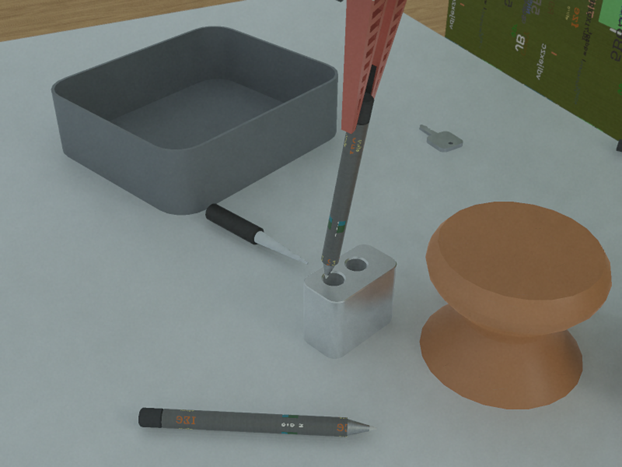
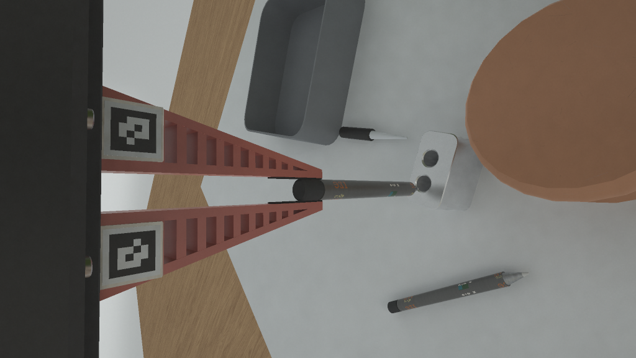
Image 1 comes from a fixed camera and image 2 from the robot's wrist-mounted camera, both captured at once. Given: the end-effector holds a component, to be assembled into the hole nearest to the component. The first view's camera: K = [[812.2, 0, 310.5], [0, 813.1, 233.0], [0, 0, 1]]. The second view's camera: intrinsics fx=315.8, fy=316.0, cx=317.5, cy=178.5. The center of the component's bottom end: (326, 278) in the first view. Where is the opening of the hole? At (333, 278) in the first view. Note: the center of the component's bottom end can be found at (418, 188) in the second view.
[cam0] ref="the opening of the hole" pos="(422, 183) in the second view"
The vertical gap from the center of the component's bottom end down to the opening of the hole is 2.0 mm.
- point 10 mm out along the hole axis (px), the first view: (334, 265)
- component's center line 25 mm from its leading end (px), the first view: (332, 248)
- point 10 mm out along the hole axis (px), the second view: (415, 182)
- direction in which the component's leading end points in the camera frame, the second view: [0.67, 0.02, 0.74]
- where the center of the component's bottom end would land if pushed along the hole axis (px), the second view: (419, 188)
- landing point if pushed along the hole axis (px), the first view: (326, 280)
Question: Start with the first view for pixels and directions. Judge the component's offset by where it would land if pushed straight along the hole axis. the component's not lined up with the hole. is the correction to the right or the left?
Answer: to the right
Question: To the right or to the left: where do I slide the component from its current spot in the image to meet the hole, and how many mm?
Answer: To the right, 4.4 mm
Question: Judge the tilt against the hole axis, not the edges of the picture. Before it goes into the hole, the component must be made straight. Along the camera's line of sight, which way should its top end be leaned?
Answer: Away from the camera
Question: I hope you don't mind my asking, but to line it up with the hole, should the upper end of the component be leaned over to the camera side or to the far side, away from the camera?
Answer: Far side
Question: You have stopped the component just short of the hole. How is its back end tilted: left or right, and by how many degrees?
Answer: Right, 7°
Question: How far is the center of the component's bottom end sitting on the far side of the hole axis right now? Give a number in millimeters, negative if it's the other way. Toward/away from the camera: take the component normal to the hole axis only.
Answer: -2.4
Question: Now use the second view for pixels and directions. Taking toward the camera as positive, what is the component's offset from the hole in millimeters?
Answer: -2.3 mm
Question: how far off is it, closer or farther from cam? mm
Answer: farther, 2.3 mm
